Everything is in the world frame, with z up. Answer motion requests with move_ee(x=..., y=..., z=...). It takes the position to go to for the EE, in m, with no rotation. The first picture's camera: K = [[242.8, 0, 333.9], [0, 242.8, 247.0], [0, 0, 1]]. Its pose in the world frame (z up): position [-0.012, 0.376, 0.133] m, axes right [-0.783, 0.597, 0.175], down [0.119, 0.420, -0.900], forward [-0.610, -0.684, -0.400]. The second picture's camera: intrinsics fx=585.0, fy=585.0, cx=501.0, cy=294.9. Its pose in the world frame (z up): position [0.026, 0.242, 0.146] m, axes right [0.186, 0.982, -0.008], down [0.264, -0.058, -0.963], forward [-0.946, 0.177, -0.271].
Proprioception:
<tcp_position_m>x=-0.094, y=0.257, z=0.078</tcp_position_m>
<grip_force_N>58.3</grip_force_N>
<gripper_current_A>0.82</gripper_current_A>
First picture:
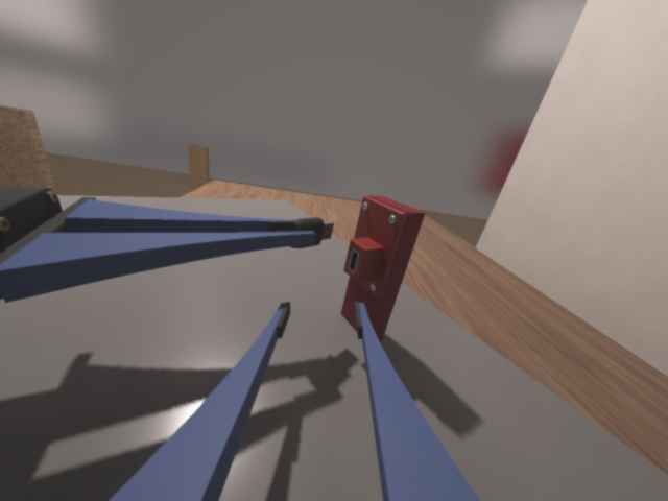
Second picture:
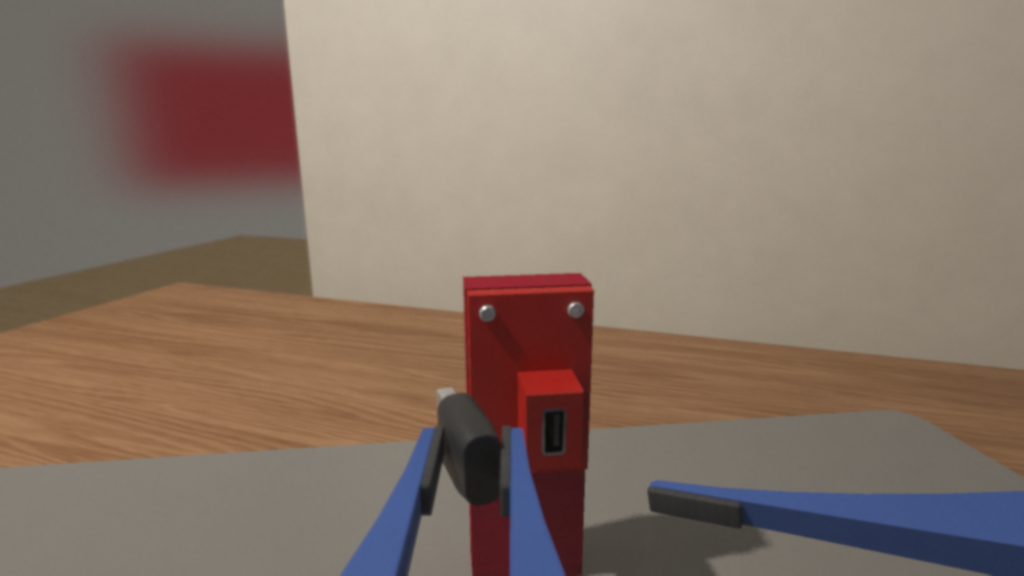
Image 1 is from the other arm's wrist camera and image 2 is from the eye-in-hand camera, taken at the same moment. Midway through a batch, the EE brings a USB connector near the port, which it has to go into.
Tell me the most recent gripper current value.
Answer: 0.82 A
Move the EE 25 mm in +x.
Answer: move_ee(x=-0.069, y=0.257, z=0.078)
